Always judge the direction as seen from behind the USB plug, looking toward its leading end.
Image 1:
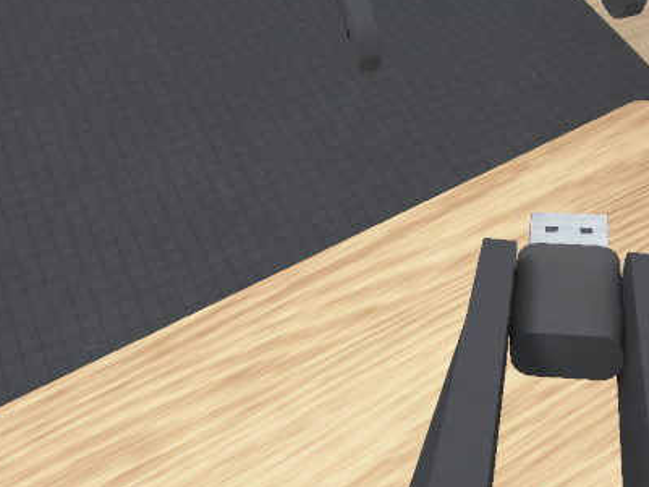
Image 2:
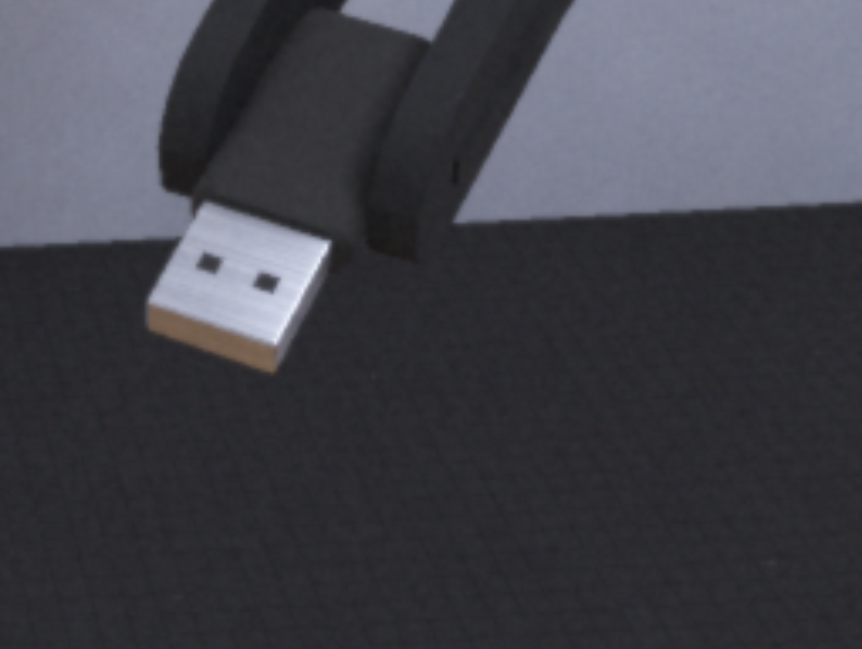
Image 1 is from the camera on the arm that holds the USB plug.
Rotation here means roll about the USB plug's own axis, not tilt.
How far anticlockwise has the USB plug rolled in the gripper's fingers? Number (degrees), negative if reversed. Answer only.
3
